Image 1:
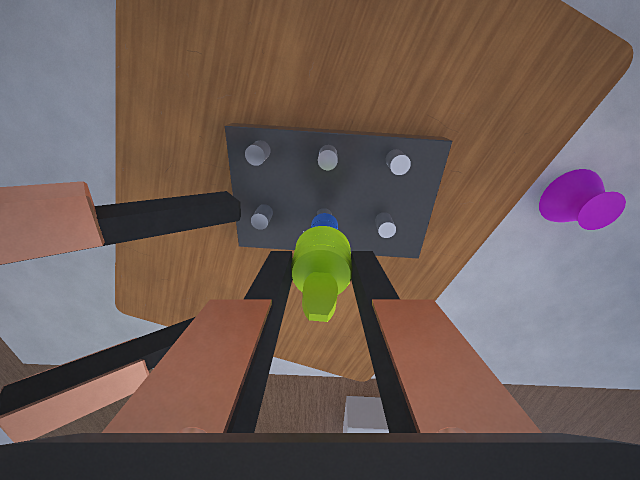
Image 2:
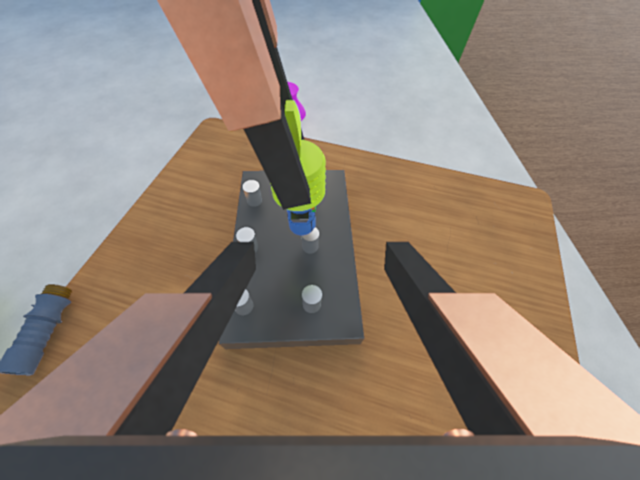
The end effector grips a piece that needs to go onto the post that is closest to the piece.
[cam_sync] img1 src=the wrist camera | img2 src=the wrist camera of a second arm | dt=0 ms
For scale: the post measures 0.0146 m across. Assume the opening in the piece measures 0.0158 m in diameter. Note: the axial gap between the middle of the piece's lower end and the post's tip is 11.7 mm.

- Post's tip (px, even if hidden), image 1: (323, 226)
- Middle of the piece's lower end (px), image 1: (324, 225)
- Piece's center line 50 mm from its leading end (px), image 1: (322, 257)
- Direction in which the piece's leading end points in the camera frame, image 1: [0.04, -0.48, 0.88]
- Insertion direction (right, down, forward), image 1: [0.04, -0.51, 0.86]
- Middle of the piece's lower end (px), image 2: (302, 224)
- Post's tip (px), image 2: (310, 233)
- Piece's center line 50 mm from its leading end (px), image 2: (297, 180)
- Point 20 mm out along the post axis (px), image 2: (310, 219)
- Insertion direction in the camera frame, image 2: [-0.03, 0.53, 0.85]
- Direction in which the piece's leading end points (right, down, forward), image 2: [0.01, 0.52, 0.85]
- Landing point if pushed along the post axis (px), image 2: (302, 232)
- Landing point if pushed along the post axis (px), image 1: (325, 219)
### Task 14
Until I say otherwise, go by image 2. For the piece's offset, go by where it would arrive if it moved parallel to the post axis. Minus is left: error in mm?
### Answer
-6 mm
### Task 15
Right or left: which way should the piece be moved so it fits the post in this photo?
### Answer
right
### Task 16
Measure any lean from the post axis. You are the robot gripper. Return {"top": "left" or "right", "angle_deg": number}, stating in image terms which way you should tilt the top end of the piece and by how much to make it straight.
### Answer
{"top": "right", "angle_deg": 2}
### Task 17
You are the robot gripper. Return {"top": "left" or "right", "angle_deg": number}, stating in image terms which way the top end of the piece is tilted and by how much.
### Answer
{"top": "left", "angle_deg": 2}
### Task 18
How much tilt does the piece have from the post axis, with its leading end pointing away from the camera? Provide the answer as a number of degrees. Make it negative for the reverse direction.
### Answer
0
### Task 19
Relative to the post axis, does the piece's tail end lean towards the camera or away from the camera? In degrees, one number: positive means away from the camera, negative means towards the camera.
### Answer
0
